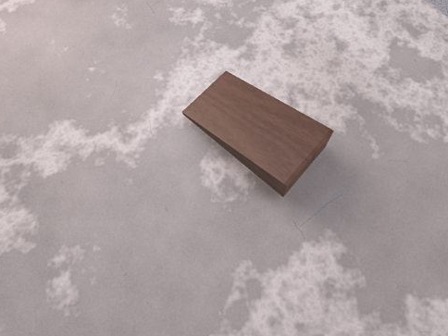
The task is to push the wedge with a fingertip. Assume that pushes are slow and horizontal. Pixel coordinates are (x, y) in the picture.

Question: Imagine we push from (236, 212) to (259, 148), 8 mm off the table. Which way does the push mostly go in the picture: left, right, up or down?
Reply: up

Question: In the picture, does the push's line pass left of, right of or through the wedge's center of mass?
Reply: Through it

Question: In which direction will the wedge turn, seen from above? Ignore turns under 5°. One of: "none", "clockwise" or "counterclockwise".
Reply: none
